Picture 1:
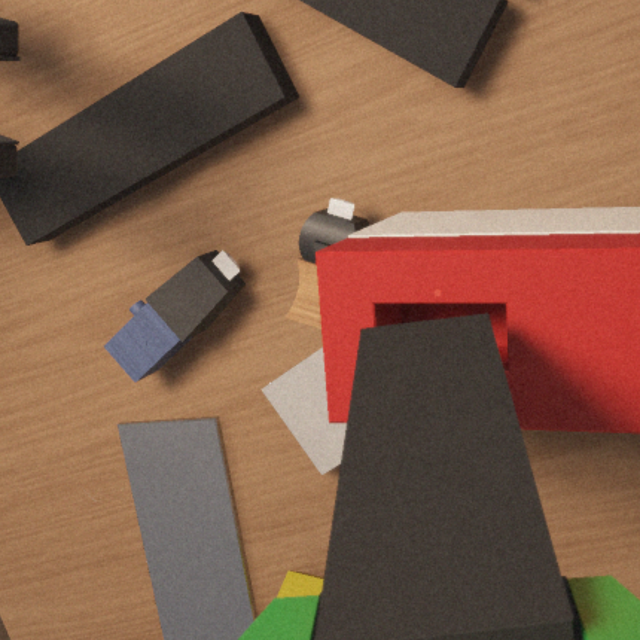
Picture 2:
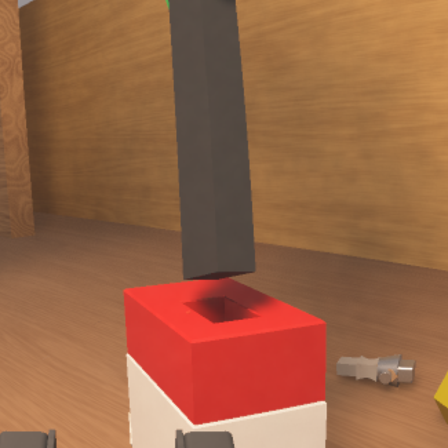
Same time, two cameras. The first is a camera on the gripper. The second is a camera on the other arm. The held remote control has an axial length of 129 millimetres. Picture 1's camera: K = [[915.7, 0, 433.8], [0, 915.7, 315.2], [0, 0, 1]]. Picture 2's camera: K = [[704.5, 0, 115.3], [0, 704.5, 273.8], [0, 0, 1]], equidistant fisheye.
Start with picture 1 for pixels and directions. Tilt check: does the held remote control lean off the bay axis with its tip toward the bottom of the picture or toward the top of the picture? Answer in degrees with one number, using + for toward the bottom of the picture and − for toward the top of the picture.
-5
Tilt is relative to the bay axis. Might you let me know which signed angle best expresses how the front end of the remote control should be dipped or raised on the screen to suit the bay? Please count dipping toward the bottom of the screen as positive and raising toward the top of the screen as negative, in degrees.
+5°
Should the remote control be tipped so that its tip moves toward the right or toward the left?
Its tip should move toward the right.
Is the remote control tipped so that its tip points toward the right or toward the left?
Its tip points toward the left.
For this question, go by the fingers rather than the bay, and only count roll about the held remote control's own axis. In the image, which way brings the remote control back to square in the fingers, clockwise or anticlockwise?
clockwise
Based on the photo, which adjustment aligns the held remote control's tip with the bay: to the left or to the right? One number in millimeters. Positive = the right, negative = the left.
0.5
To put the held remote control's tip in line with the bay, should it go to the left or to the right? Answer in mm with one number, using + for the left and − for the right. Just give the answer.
-0.5
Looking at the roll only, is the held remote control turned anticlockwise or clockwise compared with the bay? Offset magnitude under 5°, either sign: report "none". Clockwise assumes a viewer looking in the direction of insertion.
none
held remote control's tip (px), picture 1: (427,347)
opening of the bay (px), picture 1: (440,337)
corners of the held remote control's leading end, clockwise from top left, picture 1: (360,328), (488,313), (493,366), (368,381)
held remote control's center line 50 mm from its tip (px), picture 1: (433,427)
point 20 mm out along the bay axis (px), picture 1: (423,356)
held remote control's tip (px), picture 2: (217,276)
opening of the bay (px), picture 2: (219,308)
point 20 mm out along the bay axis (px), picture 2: (217,257)
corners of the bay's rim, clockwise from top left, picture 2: (180,301), (224,296), (262,316), (214,323)
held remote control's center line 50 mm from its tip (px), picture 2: (211,148)
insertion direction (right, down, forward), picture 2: [0.07, 0.98, 0.19]
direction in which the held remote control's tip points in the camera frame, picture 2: [0.03, 1.00, -0.08]
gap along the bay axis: 12.8 mm
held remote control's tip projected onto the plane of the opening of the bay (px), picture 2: (219,309)
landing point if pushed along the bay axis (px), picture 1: (438,335)
